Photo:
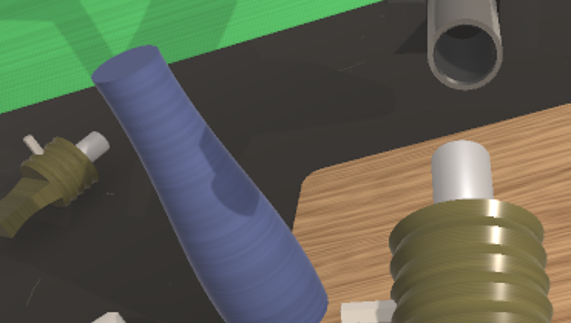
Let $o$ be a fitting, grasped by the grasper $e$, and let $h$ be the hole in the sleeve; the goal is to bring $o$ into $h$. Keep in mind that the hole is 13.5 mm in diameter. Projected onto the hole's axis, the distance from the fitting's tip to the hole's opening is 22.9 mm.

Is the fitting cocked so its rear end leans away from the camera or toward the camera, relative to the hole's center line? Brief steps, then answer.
If it were straight, the fitting would be seen about 35° from end-on
It's seen about 54° from end-on
Its rear end leans 54 - 35 = 19° away from the camera, so its leading end points toward the camera
=> away
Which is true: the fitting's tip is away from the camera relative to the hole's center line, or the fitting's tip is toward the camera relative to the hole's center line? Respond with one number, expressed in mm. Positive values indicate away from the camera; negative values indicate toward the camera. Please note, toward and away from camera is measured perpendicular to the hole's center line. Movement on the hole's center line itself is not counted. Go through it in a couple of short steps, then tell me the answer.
Leading end at (460, 157), hole at (465, 55)
Gap along the axis ≈ 22.9 mm
Pushed straight in, it lands at (457, 100)
Its miss has a component of 44.6 px away from the camera
Scale that way ≈ 4.01 px/mm
Offset = 44.6 / 4.01 = 11.1 mm
=> +11.1
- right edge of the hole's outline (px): (494, 54)
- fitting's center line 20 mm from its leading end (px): (466, 238)
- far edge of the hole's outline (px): (466, 83)
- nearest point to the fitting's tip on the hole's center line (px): (468, 111)
